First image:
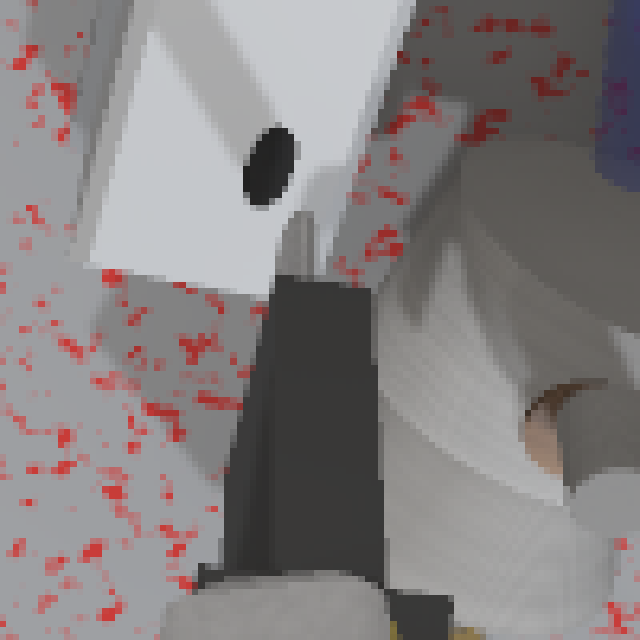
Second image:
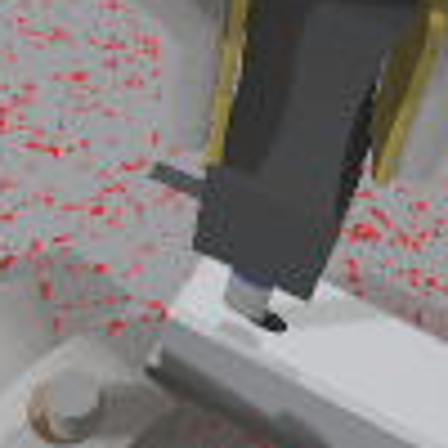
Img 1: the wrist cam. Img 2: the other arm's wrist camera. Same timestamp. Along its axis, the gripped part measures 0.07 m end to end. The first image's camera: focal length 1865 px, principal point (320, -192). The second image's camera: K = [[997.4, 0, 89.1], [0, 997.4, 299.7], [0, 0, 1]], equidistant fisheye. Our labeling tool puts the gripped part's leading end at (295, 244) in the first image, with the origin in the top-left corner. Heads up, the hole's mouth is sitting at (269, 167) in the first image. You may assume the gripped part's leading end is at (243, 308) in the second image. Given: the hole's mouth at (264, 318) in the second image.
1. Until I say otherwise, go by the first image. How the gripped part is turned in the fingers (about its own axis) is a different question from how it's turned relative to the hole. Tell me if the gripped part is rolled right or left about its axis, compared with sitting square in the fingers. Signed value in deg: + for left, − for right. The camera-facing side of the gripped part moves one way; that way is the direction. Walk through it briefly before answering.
Across its leading end, its midline runs from (278, 241) to (313, 247)
Square in the fingers, that would run from (278, 246) to (313, 241)
So it's rolled about 21° right
=> -21

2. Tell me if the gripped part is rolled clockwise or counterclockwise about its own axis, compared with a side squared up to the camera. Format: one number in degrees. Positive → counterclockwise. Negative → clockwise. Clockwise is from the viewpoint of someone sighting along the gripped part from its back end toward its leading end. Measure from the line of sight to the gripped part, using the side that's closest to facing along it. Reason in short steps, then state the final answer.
Across its leading end, its midline runs from (278, 241) to (313, 247)
Square to the camera, that would run from (278, 244) to (313, 244)
So it's rolled about 11° clockwise
=> -11

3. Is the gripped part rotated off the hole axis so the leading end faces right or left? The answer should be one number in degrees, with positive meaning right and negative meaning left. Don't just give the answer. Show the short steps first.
Leading end at (295, 244)
20 mm back along its center line: (296, 448)
If it were straight, that would be at (294, 453)
The difference has a component of 1.5 px right
At about 15.32 px/mm, that's 1.5 / 15.32 = 0.1 mm
Its back end leans asin(0.1 / 20) = 0° that way
=> 0

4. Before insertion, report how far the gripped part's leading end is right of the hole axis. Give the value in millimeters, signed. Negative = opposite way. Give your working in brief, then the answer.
Leading end at (295, 244), hole at (269, 167)
Gap along the axis ≈ 4.4 mm
Pushed straight in, it lands at (296, 204)
Its miss has a component of 27.1 px right
Scale that way ≈ 13.09 px/mm
Offset = 27.1 / 13.09 = 2.1 mm
=> 2.1

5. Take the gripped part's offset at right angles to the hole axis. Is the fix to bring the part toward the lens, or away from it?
Toward the lens, 3.6 mm.

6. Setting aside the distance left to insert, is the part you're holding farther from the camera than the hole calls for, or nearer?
Farther

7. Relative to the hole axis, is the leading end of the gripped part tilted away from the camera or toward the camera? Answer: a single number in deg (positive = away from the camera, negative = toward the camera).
1

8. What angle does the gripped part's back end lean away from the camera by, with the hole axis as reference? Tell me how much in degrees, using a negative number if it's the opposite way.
-1
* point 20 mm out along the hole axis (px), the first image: (264, 361)
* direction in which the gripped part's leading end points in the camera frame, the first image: [-0.01, -0.46, 0.89]
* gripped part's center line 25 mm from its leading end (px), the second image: (271, 215)
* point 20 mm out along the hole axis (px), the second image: (285, 248)
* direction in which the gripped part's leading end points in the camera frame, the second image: [-0.02, 0.51, 0.86]
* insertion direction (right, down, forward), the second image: [0.00, 0.52, 0.86]
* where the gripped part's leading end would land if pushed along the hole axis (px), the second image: (239, 323)
